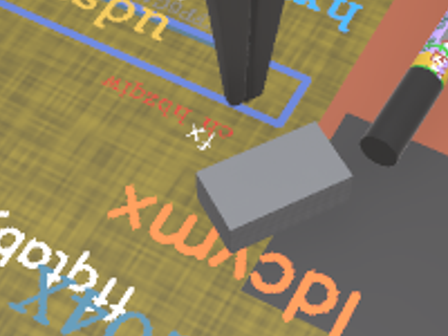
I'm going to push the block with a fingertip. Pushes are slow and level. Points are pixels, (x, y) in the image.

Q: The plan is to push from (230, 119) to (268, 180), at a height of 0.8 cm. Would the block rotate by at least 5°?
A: No
